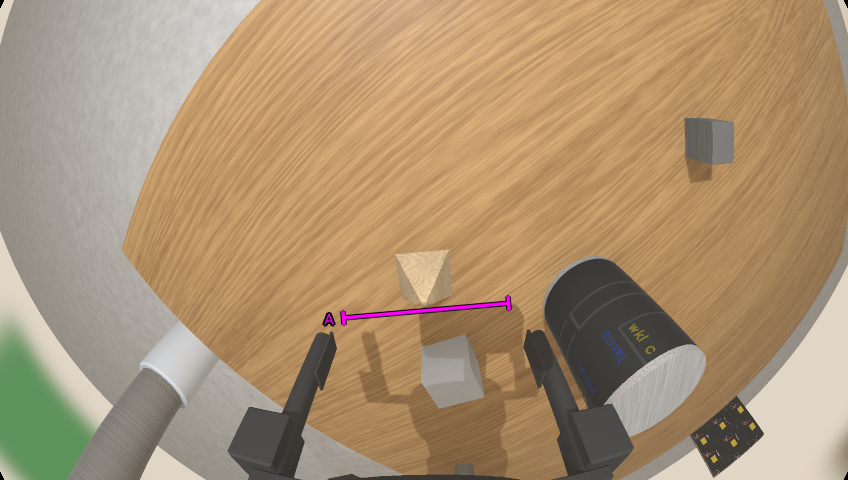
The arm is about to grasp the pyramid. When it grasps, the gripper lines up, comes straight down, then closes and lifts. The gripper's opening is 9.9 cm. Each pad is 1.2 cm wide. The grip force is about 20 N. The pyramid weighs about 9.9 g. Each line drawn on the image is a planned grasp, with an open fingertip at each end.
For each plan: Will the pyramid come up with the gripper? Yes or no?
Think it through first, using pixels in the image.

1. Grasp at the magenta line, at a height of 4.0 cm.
Open fingertips: [343, 317] and [508, 303]
Way in: clear.
Between the pads: nothing. They close 0.6 cm short of it.
Answer: No
